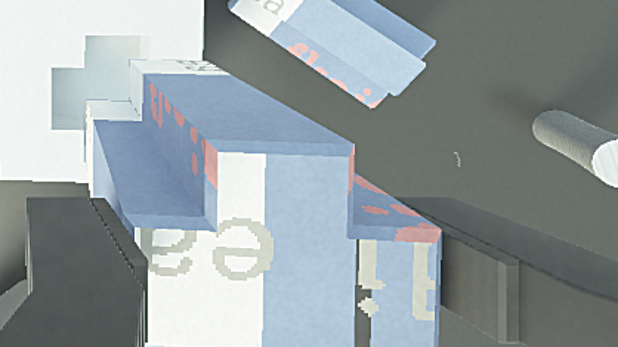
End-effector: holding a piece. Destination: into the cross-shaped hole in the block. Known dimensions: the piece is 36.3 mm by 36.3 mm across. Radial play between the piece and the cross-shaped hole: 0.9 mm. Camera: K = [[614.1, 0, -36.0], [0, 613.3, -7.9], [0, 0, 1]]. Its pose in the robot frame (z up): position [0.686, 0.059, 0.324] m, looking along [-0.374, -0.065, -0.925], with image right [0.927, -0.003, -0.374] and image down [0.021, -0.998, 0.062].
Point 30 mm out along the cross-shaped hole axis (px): [134, 128]
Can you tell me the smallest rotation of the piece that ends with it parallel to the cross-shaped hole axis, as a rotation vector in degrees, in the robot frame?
[2, 2, 0]
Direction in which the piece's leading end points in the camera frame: [0.13, -0.04, 0.99]
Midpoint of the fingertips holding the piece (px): [239, 229]
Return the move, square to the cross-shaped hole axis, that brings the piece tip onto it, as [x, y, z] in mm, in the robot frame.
[-5.6, -0.4, 1.6]
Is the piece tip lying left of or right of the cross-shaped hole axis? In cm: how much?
0.58 cm right
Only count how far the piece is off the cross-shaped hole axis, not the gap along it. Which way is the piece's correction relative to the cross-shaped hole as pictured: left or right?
Left
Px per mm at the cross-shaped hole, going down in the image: 3.4
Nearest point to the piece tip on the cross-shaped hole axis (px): [139, 137]
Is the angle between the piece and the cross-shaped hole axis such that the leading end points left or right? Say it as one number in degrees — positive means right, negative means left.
2
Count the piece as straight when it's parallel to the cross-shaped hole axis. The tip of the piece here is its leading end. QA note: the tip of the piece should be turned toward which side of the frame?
Left
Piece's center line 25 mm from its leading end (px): [190, 171]
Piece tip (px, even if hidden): [165, 136]
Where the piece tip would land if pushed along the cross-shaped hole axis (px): [136, 98]
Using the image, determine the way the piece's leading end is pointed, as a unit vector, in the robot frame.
[-0.25, -0.03, -0.97]
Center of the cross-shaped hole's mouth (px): [116, 99]
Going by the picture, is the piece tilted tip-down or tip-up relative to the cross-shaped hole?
tip-down
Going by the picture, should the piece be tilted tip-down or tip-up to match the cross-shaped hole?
tip-up
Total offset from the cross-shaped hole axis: 0.58 cm
